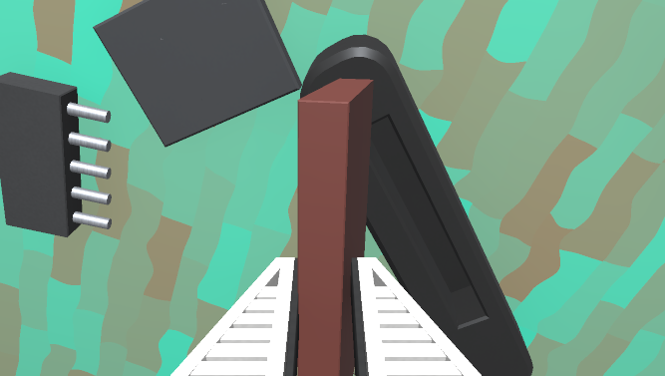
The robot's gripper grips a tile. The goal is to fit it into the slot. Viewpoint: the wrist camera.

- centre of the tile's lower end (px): (350, 220)
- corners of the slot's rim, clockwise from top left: (356, 133), (387, 117), (486, 317), (458, 327)
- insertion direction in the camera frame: [0.07, -0.50, 0.86]
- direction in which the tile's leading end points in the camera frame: [0.17, -0.36, 0.92]
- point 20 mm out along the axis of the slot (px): (436, 279)
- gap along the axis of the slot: 10.1 mm
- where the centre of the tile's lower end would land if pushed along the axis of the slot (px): (351, 200)
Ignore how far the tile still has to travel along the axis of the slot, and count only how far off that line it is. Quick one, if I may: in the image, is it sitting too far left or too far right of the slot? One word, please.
left
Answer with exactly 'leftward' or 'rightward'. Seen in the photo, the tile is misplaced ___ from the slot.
leftward
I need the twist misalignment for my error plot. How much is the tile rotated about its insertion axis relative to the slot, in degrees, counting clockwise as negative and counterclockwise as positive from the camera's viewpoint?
-29°
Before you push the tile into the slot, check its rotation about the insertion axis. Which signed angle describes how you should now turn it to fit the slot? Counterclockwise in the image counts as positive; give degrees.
+29°
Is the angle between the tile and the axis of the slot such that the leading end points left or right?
right
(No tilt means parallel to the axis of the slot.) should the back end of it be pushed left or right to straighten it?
right
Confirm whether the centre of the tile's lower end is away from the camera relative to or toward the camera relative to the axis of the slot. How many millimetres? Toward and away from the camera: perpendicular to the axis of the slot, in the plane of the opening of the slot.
toward, 10.7 mm
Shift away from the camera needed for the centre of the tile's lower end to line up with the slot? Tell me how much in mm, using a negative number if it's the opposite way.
10.7
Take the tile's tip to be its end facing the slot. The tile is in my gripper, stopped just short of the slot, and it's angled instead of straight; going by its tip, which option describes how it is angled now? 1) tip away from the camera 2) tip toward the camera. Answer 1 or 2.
1
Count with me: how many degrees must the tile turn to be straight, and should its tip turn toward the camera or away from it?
9 degrees, toward the camera.
